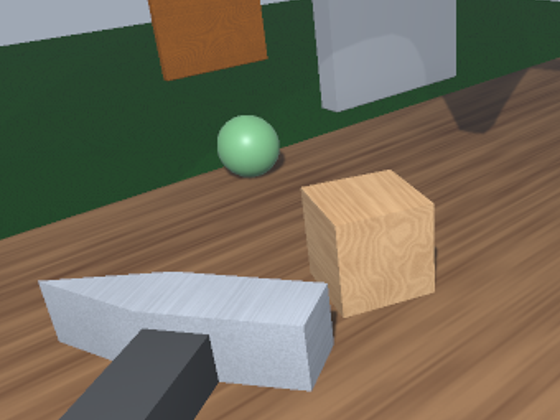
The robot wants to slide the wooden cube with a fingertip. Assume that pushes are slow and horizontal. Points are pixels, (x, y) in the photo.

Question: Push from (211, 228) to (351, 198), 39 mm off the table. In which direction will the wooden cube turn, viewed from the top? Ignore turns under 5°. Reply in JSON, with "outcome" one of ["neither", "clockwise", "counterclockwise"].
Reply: {"outcome": "clockwise"}
